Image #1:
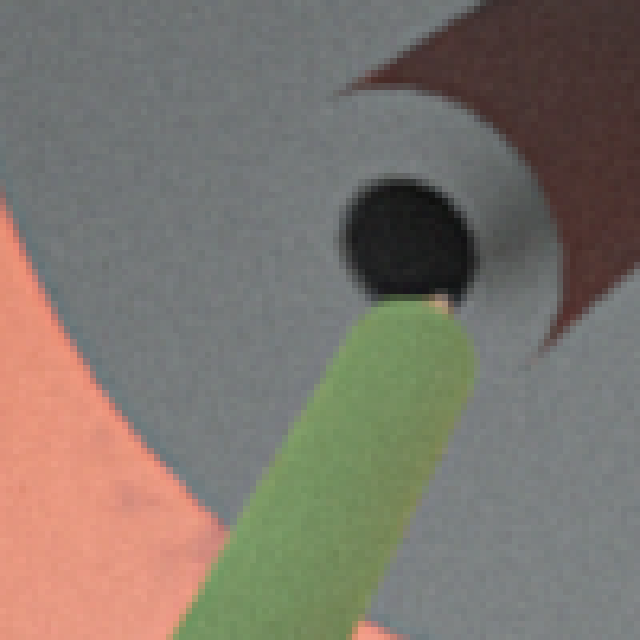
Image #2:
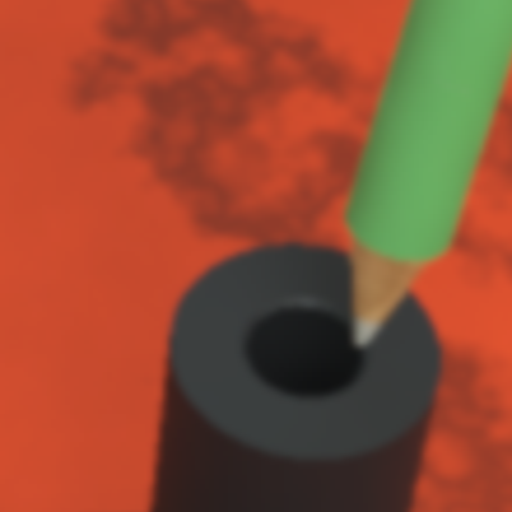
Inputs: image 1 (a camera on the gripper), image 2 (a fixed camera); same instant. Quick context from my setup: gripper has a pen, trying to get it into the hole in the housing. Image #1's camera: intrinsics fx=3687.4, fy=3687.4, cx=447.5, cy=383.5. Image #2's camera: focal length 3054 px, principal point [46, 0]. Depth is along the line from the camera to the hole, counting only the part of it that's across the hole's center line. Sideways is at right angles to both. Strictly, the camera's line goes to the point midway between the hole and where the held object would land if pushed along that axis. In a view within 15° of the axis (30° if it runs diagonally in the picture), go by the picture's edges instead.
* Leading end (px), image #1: [442, 304]
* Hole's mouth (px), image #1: [407, 248]
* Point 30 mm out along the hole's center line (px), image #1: [203, 404]
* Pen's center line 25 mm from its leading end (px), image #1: [373, 432]
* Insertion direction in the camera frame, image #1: [0.42, -0.35, 0.84]
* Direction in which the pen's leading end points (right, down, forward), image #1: [0.17, -0.34, 0.92]
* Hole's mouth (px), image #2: [305, 347]
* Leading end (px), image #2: [360, 341]
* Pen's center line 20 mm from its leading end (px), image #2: [421, 153]
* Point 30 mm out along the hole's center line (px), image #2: [344, 106]
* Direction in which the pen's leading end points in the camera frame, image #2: [-0.19, 0.82, 0.53]
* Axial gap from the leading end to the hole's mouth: 1.2 mm
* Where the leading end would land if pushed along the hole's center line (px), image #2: [358, 350]
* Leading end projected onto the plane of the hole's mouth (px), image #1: [449, 298]
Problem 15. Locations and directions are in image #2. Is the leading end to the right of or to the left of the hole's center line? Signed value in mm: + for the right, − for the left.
4.5
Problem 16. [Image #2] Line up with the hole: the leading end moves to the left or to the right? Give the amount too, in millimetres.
Left, 4.5 mm
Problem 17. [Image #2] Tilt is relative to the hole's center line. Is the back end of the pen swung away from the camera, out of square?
Yes
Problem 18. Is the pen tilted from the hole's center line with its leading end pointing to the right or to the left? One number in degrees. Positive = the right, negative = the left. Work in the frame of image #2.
-6.3
